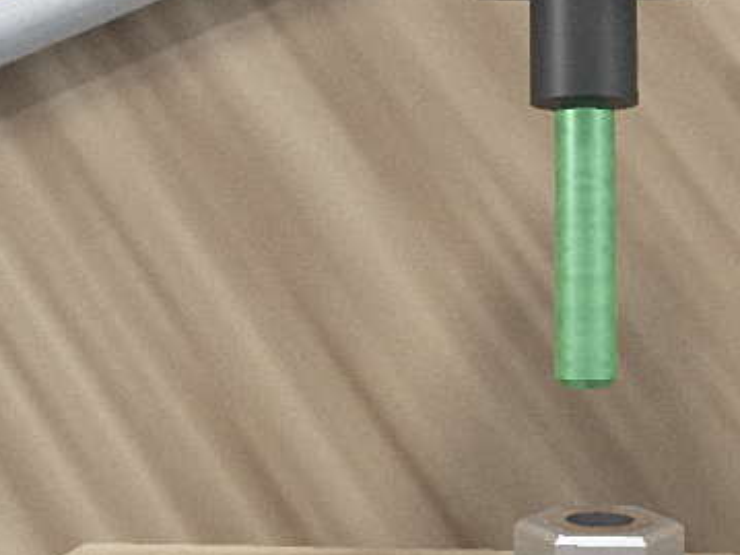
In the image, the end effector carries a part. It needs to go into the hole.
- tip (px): (586, 386)
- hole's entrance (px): (599, 520)
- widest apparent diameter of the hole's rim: 70 px
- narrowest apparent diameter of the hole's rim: 16 px
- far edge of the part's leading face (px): (586, 384)
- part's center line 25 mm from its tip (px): (583, 0)
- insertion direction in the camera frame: [-0.01, 0.99, -0.16]
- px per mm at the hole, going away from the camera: 3.7
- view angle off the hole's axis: 78°
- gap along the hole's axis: 8 mm
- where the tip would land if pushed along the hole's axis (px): (584, 519)

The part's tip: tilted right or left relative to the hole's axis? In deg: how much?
right, 1°

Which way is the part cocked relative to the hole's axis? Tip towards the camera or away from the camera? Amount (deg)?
towards, 1°

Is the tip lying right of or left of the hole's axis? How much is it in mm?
left, 1 mm
